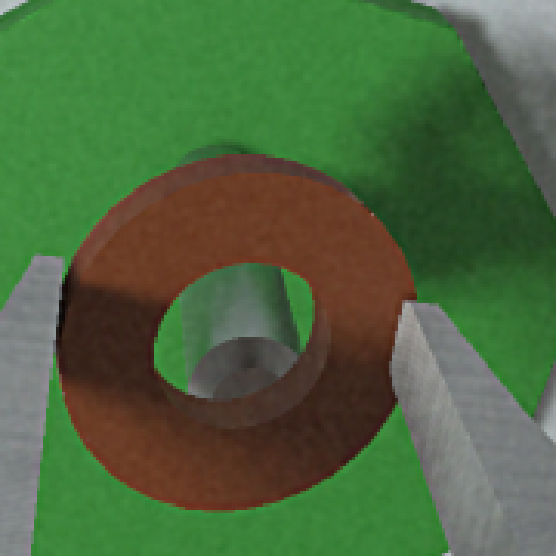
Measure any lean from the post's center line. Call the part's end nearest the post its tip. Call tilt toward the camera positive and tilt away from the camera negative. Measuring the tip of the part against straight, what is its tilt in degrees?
+3°

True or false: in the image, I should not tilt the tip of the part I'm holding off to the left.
True

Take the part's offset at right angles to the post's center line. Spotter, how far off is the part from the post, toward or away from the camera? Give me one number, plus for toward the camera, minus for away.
+13.9 mm

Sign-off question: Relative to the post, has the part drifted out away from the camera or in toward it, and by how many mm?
In toward the camera, 13.9 mm

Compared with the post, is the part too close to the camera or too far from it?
Too close

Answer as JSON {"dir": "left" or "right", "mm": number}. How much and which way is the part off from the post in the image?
{"dir": "left", "mm": 0.7}
